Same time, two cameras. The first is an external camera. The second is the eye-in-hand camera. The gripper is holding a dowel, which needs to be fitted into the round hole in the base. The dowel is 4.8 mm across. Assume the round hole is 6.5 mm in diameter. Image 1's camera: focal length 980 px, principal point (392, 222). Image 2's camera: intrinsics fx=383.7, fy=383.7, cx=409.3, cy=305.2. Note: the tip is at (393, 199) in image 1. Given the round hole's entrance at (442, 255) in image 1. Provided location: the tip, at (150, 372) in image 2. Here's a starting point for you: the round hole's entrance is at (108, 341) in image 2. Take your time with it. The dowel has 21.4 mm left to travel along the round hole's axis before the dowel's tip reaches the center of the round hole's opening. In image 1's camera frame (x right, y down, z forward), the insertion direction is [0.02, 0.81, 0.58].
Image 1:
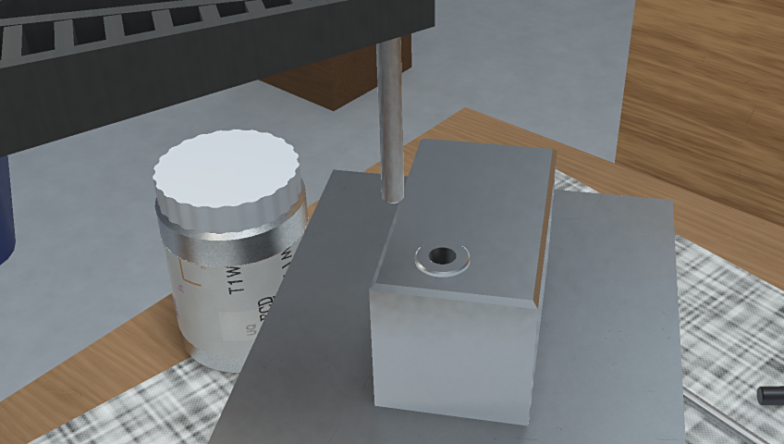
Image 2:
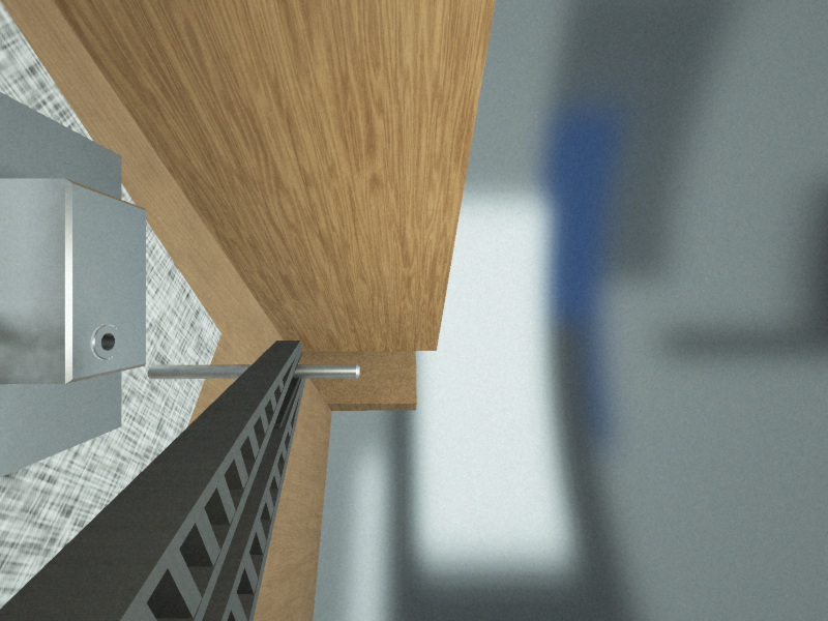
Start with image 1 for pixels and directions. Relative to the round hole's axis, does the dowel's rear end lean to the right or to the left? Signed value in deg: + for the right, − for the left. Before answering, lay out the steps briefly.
Tip at (393, 199)
30 mm back along its center line: (389, 72)
If it were straight, that would be at (389, 72)
The difference has a component of 0.0 px to the right
At about 5.1 px/mm, that's 0.0 / 5.1 = 0.0 mm
Its rear end leans asin(0.0 / 30) = 0° that way
=> 0
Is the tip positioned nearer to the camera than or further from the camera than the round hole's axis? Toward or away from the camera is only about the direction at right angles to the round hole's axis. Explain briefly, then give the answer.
Image 1: tip at (393, 199), round hole at (442, 255)
Image 2: tip at (150, 372), round hole at (108, 341)
Let g be the gap along the axis, d the offset away from image 1's camera, and s the offset to the right in image 1
s ≈ -10.9 mm
In image 1 it looks 12.0 mm out along the axis: 0.79 g + 0.61 d + 0.02 s = 12.0
In image 2 it looks 10.3 mm across the axis (down is positive): -0.96 d - 0.27 s = 10.3
Solving: g = 21.4 mm, d = -7.7 mm
=> nearer
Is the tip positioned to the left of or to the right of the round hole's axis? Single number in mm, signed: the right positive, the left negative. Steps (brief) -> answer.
Tip at (393, 199), round hole at (442, 255)
Gap along the axis ≈ 21.4 mm
Pushed straight in, it lands at (395, 277)
Its miss has a component of 47.4 px to the left
Scale that way ≈ 4.36 px/mm
Offset = 47.4 / 4.36 = 10.9 mm
=> -10.9
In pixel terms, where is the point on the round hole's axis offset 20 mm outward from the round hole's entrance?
(442, 184)
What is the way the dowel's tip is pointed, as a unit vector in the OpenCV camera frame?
[0.02, 0.81, 0.58]
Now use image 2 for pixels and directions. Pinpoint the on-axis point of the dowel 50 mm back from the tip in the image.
(297, 371)
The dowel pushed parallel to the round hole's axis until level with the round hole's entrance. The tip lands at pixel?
(87, 372)
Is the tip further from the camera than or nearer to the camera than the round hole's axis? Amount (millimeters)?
nearer, 8.0 mm
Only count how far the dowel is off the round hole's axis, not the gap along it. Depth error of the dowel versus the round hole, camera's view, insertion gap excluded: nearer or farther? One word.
nearer
